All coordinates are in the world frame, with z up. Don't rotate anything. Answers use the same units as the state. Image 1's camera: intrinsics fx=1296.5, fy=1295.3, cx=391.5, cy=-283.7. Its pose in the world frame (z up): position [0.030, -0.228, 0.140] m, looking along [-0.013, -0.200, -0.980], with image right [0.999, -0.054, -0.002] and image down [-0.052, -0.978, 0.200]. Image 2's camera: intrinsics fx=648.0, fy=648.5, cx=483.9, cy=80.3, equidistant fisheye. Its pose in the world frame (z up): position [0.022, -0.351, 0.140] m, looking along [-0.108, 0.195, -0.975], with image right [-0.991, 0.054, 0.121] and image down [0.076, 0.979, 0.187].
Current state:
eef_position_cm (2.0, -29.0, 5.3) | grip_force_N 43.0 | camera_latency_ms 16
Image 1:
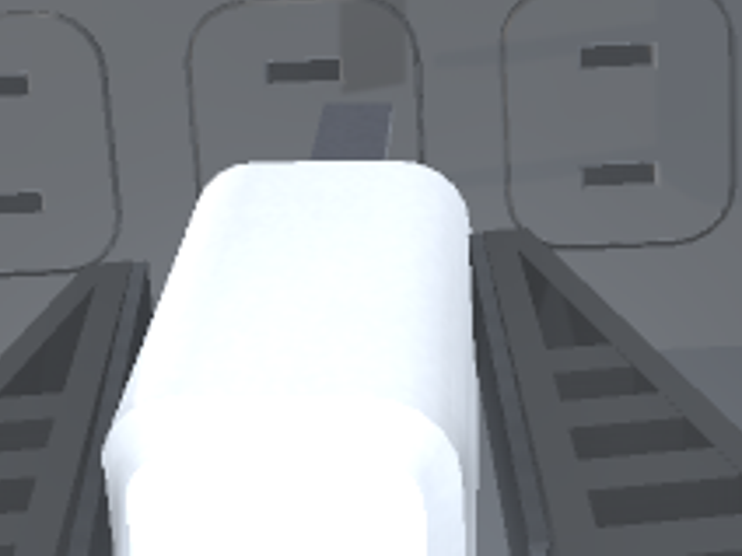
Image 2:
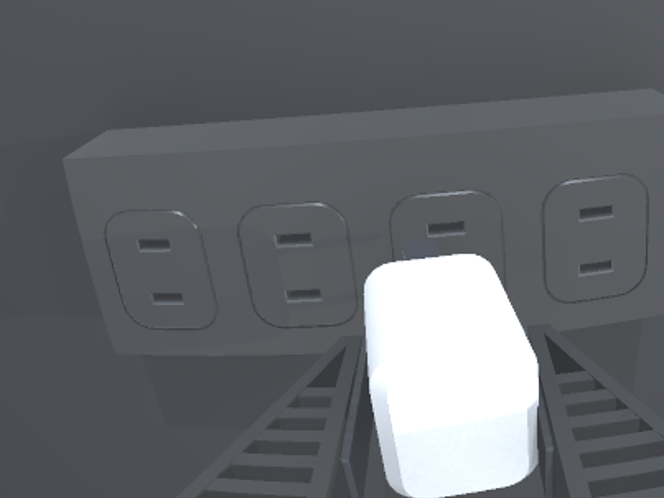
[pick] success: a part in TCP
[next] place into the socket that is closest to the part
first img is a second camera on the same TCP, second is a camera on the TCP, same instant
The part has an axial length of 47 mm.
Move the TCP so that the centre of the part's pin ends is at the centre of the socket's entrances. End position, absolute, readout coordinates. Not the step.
(1.4, -28.9, 4.6)

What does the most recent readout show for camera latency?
16 ms
